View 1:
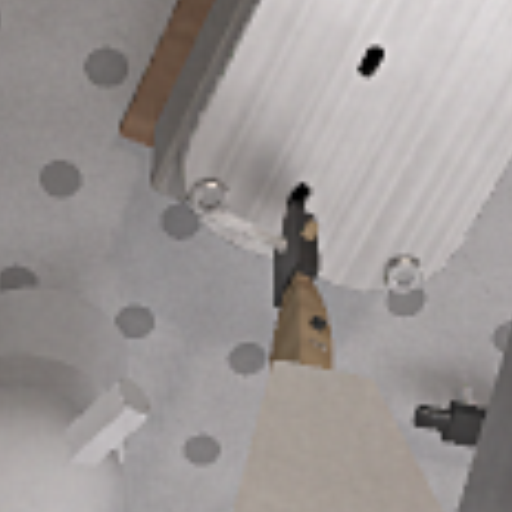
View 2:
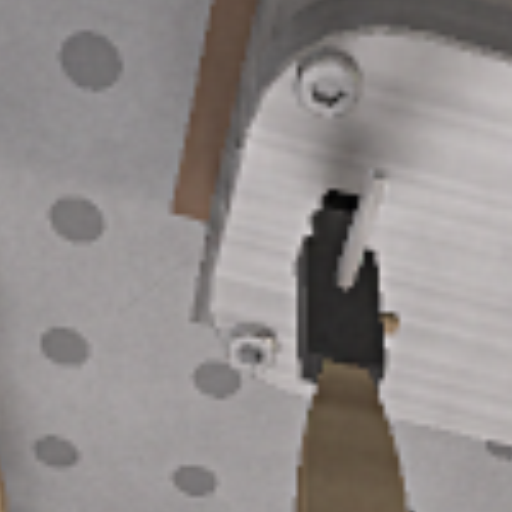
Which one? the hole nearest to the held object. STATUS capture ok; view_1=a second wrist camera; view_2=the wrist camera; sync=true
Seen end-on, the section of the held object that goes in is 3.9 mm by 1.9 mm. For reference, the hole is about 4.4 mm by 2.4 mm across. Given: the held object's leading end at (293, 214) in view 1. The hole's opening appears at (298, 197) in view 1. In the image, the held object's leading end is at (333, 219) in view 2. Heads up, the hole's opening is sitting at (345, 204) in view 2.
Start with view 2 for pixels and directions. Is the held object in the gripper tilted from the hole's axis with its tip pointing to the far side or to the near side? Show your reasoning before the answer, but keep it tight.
If it were straight, the held object would be seen about 37° from end-on
It's seen about 33° from end-on
Its tail end leans 37 - 33 = 4° to the near side, so its tip points to the far side
So: Far side
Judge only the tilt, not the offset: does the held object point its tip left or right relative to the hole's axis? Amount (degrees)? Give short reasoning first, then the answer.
Tip at (333, 219)
30 mm back along its center line: (348, 464)
If it were straight, that would be at (304, 486)
The difference has a component of 40.7 px right
At about 14.02 px/mm, that's 40.7 / 14.02 = 2.9 mm
Its tail end leans asin(2.9 / 30) = 6° that way, so its tip points left
So: 6 deg left
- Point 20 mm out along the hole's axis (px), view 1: (311, 284)
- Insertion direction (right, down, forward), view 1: [-0.07, -0.36, 0.93]
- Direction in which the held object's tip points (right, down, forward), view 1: [-0.02, -0.25, 0.97]
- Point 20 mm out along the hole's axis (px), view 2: (329, 367)
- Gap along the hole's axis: 3.0 mm
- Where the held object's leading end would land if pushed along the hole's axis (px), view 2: (335, 196)
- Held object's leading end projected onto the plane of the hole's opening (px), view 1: (291, 202)
